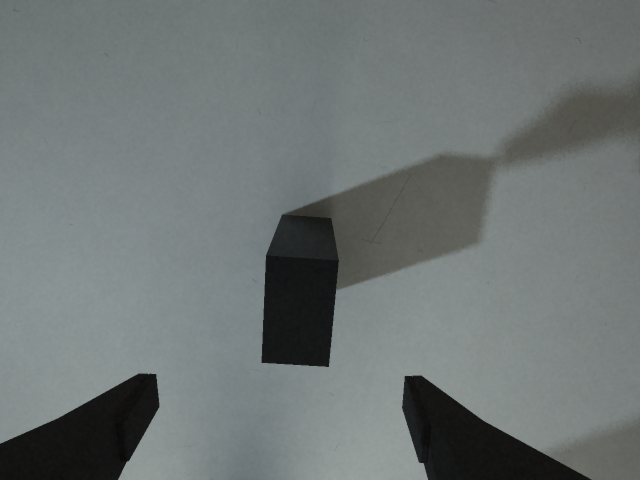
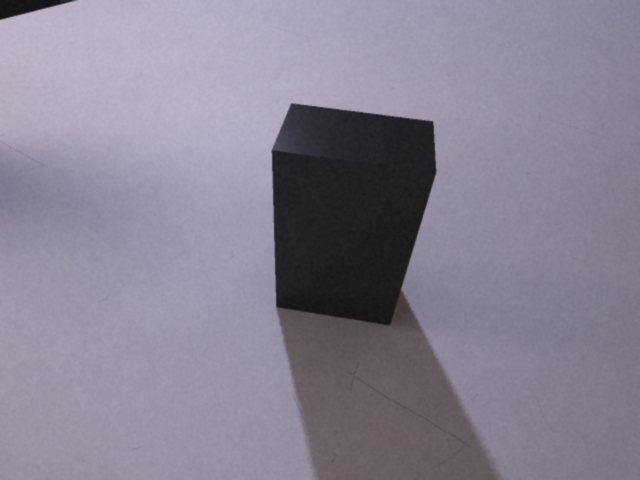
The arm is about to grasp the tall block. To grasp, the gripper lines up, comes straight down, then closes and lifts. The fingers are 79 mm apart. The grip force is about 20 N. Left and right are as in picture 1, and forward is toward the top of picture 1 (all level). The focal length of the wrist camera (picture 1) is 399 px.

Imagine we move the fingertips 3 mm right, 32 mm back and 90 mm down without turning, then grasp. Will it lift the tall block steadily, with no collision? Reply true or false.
true

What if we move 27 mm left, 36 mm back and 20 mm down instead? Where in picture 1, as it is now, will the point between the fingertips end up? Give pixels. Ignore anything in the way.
[218, 436]

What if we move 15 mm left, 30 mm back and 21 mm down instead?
[249, 424]

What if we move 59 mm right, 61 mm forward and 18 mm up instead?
[516, 216]

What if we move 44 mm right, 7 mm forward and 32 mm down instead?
[398, 323]

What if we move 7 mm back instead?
[281, 409]

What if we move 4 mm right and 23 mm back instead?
[295, 449]
